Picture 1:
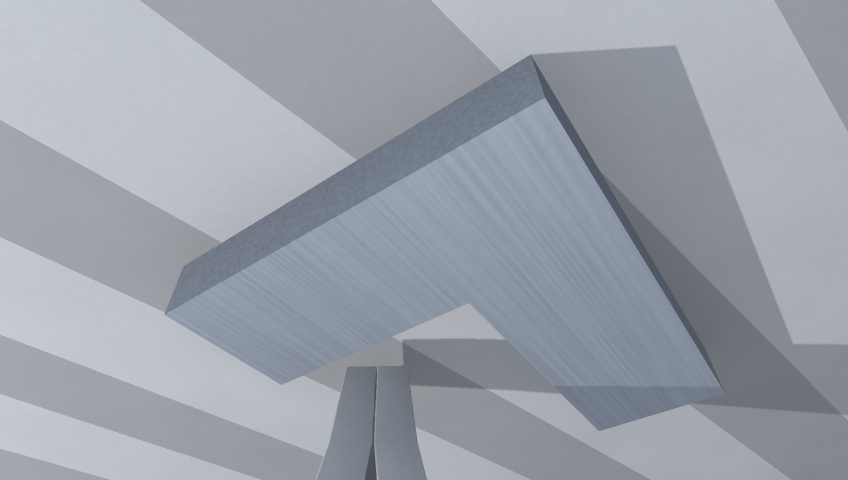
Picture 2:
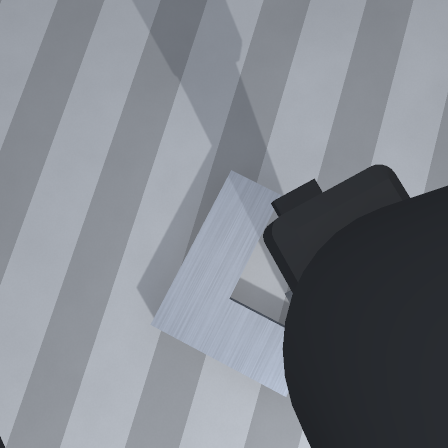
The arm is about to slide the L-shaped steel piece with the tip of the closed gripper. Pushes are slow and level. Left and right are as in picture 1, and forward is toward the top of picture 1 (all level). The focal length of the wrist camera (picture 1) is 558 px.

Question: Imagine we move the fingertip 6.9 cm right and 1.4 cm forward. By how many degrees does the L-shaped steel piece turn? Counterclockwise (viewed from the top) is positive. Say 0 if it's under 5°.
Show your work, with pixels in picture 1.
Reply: The push goes from (379, 389) to (706, 349).
In picture 1, it goes mostly right.
The center of mass is at (488, 288). Projected to the push's height, it's at (489, 295).
The push's line passes below the center of mass.
Pushing right, below the center of mass, turns it counterclockwise.
Answer: 33

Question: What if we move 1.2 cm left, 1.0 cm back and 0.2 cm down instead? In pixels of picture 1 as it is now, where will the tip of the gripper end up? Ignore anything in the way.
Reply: (331, 405)

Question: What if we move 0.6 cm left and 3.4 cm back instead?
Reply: (365, 457)
